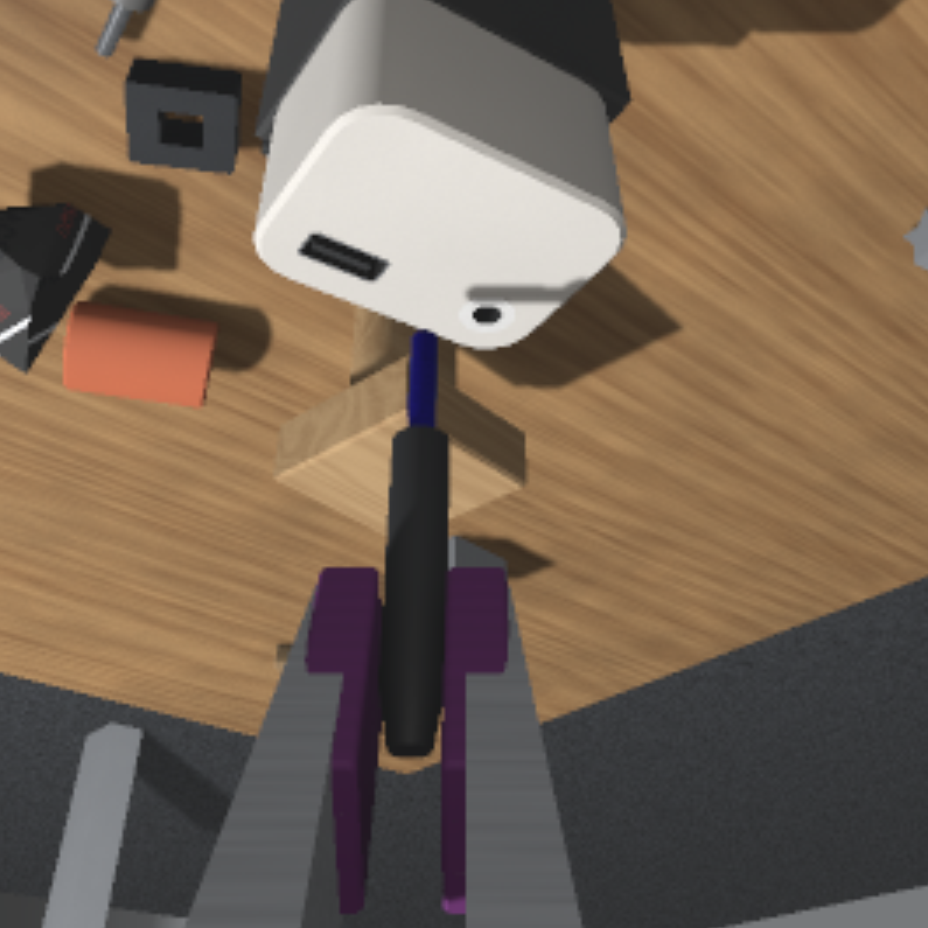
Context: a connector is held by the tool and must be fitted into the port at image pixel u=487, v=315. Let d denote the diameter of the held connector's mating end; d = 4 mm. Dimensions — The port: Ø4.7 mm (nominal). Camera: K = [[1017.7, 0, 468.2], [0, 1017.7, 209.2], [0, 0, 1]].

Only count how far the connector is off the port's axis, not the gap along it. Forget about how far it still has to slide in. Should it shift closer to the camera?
No

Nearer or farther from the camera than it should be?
nearer

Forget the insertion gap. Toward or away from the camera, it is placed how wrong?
Too much toward the camera

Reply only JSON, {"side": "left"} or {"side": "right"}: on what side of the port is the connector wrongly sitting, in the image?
{"side": "left"}

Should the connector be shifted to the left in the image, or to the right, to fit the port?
It should be shifted to the right.

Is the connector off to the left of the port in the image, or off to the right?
It's off to the left.
